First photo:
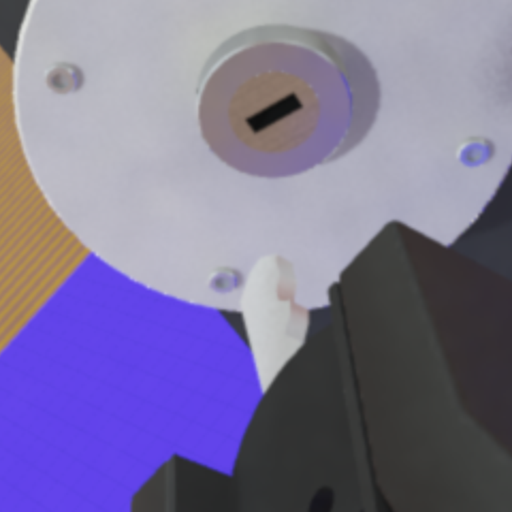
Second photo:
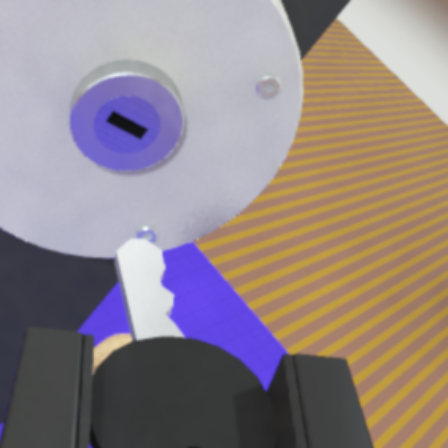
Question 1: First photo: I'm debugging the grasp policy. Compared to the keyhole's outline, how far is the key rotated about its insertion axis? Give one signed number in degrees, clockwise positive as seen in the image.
-24°

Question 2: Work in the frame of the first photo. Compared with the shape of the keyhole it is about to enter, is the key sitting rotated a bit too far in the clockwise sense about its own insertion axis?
No

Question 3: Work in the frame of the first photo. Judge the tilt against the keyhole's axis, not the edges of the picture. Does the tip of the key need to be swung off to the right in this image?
Yes.

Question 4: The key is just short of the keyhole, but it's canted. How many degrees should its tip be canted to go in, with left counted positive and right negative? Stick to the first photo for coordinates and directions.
-8°

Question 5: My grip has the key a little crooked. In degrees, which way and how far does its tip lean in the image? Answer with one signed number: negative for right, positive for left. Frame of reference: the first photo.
8°

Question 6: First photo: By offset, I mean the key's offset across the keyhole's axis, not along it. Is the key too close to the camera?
Yes.

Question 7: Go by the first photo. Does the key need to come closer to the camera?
No.

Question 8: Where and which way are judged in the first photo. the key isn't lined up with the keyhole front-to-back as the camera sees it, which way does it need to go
back, away from the camera

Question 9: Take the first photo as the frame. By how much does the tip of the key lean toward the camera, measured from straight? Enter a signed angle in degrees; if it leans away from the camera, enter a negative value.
-5°

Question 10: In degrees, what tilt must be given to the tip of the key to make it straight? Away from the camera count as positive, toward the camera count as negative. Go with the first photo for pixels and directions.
-5°

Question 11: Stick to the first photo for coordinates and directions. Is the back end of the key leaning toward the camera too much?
Yes

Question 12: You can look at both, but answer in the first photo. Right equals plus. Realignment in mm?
2.6 mm

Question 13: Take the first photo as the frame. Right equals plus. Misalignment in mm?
-2.6 mm

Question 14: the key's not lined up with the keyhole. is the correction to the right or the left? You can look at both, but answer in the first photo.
to the right
